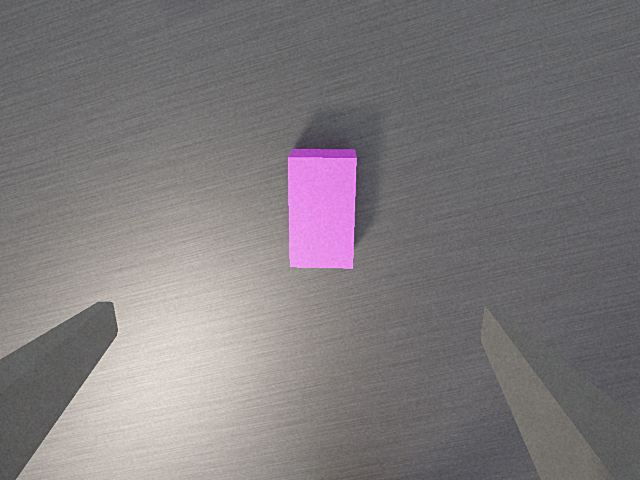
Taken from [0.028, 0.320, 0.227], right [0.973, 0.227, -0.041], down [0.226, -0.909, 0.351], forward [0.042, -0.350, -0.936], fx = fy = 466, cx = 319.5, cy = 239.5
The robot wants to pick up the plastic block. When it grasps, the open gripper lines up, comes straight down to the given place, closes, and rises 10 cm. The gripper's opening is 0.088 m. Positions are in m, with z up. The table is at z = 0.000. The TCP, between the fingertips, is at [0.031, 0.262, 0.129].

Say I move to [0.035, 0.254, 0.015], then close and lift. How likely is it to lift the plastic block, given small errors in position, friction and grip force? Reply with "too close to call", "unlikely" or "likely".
likely

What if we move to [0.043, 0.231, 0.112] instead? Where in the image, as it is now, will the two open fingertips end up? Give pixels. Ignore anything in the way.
[172, 383] and [466, 389]

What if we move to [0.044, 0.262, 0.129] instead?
[169, 328] and [535, 334]

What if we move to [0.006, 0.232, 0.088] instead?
[92, 313] and [346, 317]

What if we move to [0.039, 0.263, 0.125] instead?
[155, 314] and [509, 320]

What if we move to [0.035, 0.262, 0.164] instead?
[46, 420] and [560, 433]

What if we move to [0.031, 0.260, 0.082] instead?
[177, 253] and [439, 255]
